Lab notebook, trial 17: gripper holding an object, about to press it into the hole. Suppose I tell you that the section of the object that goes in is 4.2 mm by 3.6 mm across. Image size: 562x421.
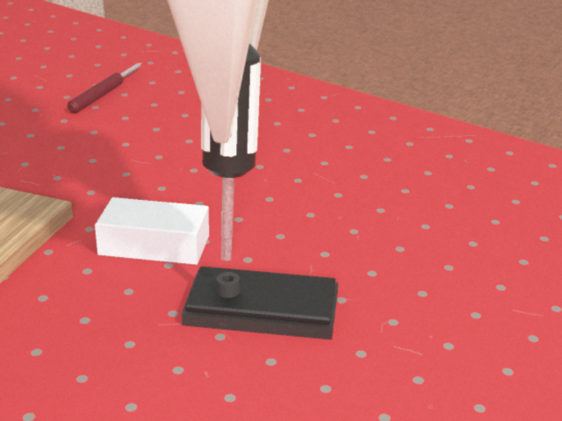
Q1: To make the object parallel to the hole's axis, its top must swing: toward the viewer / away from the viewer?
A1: toward
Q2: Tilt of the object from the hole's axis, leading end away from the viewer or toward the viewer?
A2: toward
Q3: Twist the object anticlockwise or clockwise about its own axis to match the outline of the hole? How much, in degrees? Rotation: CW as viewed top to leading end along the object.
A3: Can't tell exactly from this view: probably between 6 deg clockwise and 31 deg anticlockwise. I'd look again from closer, or from another side.
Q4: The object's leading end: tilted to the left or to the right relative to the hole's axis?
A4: left
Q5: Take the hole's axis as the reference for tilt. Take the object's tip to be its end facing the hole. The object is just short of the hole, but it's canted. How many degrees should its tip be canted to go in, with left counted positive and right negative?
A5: -2°
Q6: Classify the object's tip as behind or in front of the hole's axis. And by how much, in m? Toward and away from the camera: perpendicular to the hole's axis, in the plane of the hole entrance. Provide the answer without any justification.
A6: behind, 0.0030 m
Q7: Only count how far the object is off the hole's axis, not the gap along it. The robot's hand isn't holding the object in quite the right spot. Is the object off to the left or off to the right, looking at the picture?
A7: It's off to the left.
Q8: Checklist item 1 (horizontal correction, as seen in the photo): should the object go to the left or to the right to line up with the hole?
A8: Right
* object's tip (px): [226, 259]
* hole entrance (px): [228, 278]
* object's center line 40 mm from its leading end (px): [228, 162]
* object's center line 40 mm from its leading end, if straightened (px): [225, 167]
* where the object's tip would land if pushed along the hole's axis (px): [226, 273]
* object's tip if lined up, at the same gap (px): [227, 263]
